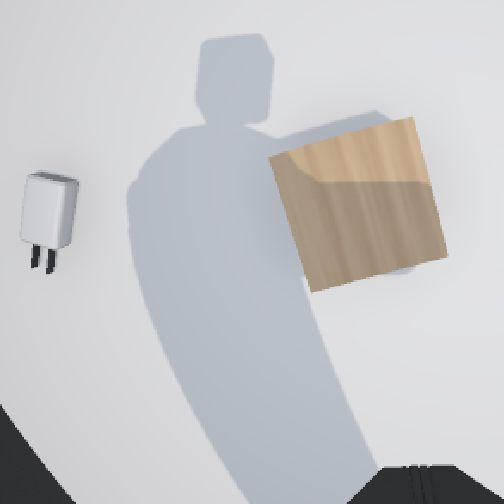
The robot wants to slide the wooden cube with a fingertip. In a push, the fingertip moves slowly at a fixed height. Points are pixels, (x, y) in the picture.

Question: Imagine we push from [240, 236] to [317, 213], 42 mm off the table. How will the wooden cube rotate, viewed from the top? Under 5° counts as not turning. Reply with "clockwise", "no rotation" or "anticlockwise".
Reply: no rotation
